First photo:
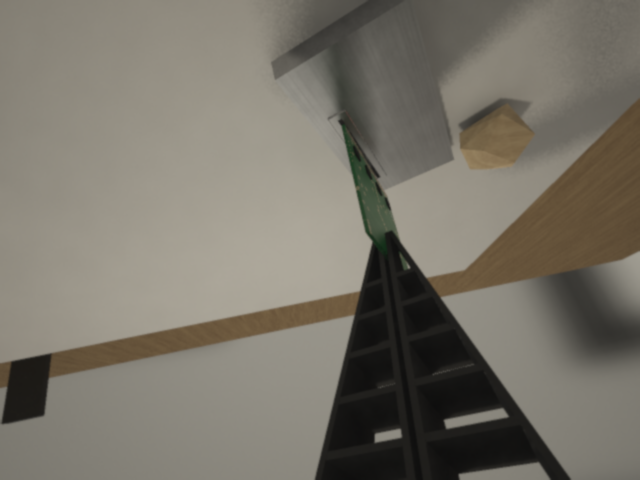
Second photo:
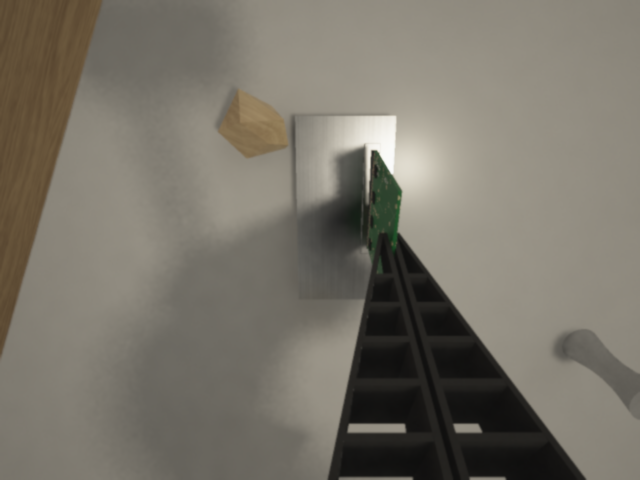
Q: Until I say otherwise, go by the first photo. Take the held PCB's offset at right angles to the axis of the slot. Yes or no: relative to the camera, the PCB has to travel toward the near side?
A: Yes

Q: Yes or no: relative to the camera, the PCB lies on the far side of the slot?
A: Yes

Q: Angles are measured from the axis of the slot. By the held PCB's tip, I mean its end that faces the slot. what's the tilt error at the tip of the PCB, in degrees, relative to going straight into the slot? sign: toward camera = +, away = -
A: -11°

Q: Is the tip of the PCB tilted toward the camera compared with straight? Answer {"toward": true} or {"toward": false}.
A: {"toward": false}

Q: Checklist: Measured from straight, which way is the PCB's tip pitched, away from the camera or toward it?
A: The tip is pitched 11° away from the camera.

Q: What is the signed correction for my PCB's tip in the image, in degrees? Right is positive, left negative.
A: -2°

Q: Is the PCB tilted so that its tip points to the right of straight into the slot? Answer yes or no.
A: yes

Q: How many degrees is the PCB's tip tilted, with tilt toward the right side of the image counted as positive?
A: 2°
